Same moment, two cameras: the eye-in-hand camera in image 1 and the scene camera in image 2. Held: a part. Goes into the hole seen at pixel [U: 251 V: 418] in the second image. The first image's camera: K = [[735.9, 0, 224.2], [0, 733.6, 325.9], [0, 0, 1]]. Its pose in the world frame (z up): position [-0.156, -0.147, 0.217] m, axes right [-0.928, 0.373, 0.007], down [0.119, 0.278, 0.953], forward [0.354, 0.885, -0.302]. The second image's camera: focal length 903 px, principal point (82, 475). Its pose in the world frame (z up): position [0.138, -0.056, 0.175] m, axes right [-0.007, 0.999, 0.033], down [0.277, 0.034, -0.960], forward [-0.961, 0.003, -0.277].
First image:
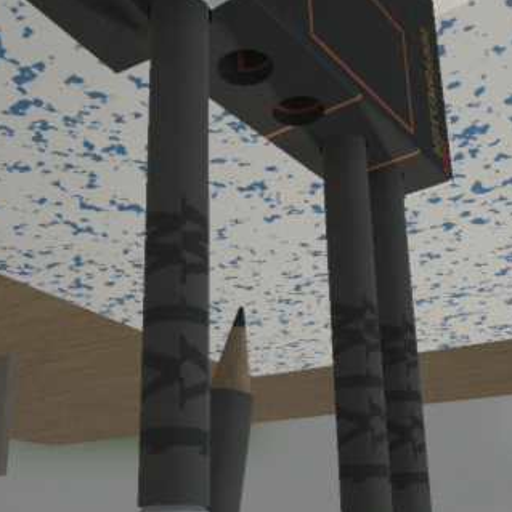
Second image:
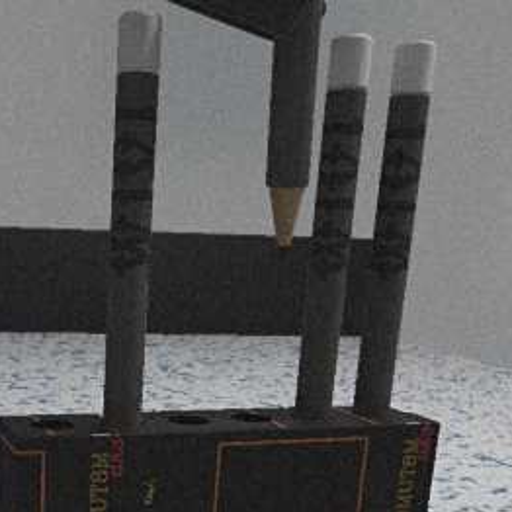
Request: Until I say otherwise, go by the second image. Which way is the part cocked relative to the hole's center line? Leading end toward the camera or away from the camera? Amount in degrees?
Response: 8° away

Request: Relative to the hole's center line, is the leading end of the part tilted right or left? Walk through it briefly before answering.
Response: Leading end at (282, 263)
50 mm back along its center line: (295, 51)
If it were straight, that would be at (301, 54)
The difference has a component of 6.1 px left
At about 4.24 px/mm, that's 6.1 / 4.24 = 1.4 mm
Its back end leans asin(1.4 / 50) = 2° that way, so its leading end points right
Answer: right

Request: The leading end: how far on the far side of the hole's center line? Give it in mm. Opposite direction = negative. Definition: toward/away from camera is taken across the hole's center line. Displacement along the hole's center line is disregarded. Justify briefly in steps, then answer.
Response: The second image: leading end at (282, 263), hole at (251, 418)
The first image: leading end at (241, 307), hole at (298, 111)
Let g be the gap along the axis, d the offset away from the second image's camera, and s the offset to the right in the second image
s ≈ 4.5 mm
In the second image it looks 40.4 mm out along the axis: 0.98 g + 0.21 d = 40.4
In the first image it looks -14.1 mm across the axis (right is positive): 1.0 d + 0.06 s = -14.1
Solving: g = 44.3 mm, d = -14.4 mm
Answer: -14.4
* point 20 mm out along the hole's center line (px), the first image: (302, 190)
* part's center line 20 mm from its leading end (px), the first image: (228, 396)
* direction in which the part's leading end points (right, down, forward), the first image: [0.14, -0.94, 0.30]
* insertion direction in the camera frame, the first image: [-0.01, -0.95, 0.30]
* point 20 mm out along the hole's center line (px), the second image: (257, 349)
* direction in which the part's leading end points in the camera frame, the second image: [0.02, 0.91, 0.40]
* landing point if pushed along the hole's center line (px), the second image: (266, 430)
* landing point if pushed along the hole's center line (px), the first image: (238, 129)
